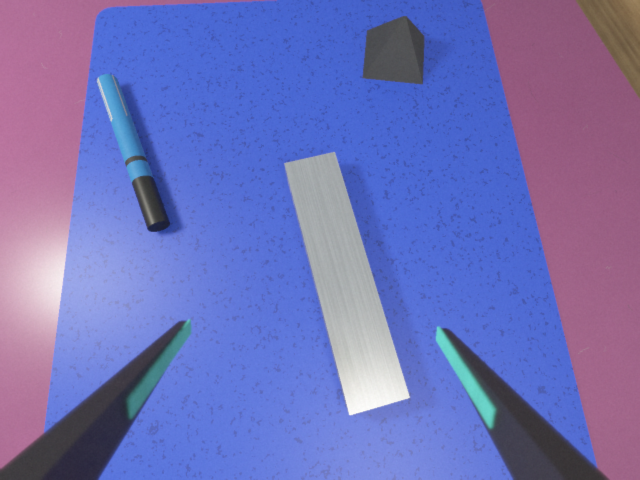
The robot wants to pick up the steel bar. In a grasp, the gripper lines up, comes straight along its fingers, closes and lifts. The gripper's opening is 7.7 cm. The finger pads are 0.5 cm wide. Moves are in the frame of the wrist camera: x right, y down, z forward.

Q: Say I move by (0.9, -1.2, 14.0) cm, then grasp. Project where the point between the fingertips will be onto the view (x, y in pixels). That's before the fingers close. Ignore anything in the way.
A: (330, 262)

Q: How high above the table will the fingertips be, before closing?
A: 2.3 cm

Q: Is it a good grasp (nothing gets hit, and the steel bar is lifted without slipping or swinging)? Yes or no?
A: No

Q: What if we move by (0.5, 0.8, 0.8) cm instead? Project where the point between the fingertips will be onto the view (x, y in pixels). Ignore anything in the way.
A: (329, 348)

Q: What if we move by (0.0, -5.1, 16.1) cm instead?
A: (317, 209)

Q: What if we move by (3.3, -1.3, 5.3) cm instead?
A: (389, 274)

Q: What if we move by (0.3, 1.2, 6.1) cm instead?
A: (323, 324)
